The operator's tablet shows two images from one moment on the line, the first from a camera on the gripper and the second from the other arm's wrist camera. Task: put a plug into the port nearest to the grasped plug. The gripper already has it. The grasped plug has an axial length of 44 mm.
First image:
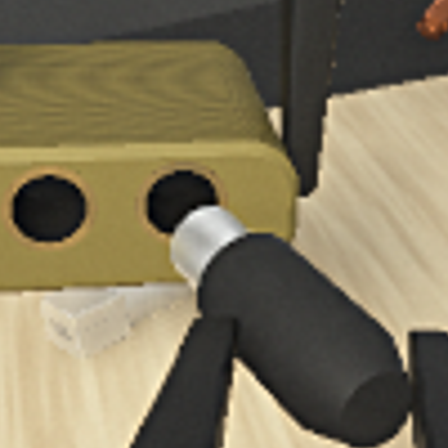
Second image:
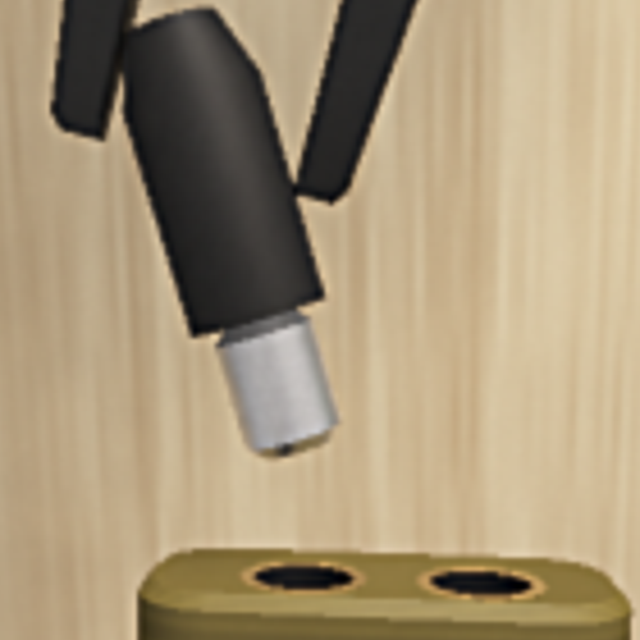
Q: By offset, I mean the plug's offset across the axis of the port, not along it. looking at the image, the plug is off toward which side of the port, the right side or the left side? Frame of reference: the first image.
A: the right side

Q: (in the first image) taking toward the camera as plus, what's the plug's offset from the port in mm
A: +1.6 mm

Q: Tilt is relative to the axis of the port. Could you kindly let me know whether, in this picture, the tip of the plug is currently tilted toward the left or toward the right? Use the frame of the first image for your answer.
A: The tip is tilted toward the left.

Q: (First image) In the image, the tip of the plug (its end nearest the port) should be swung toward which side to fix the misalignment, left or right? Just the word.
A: right

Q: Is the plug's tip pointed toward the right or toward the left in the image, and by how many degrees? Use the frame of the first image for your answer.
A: Toward the left, 17°
